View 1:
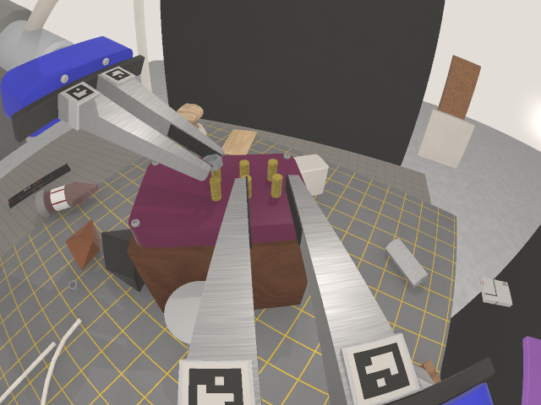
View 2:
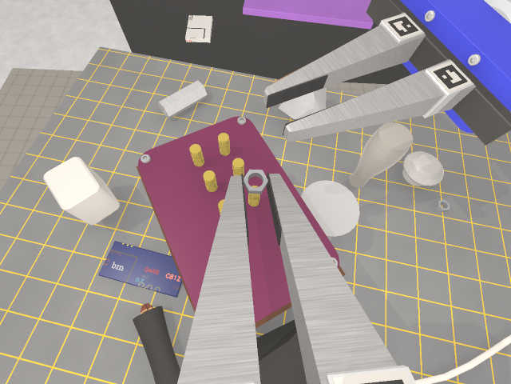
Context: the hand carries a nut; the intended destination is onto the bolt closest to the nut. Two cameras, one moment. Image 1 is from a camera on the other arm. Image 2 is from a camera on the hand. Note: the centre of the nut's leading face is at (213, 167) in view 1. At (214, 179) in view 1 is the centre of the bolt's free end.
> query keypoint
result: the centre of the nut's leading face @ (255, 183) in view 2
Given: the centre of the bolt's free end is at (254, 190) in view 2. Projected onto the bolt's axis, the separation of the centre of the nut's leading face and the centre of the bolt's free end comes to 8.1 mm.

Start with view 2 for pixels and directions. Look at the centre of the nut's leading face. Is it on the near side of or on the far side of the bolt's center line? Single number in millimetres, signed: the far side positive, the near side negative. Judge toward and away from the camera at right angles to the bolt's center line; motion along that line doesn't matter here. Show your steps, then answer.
View 2: bottom at (255, 183), bolt at (254, 190)
View 1: bottom at (213, 167), bolt at (214, 179)
Let g be the gap along the axis, d the offset away from view 2's camera, and s the offset to the right in view 2
s ≈ 0.0 mm
In view 2 it looks 3.2 mm out along the axis: 0.43 g + 0.9 d = 3.2
In view 1 it looks 6.6 mm out along the axis: 0.81 g - 0.36 d - 0.47 s = 6.6
Solving: g = 8.0 mm, d = -0.3 mm
So: -0.3
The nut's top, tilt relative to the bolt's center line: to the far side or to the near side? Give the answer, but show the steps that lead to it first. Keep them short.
If it were straight, the nut would be seen about 27° from end-on
It's seen about 17° from end-on
Its top leans 27 - 17 = 10° to the near side, so its bottom points to the far side
So: Near side
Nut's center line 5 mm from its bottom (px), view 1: (211, 158)
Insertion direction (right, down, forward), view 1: [-0.04, 0.76, 0.65]
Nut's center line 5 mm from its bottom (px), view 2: (255, 180)
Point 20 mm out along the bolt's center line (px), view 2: (256, 169)
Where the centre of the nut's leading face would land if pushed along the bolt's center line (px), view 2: (254, 191)
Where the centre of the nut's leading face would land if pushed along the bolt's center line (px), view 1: (214, 179)
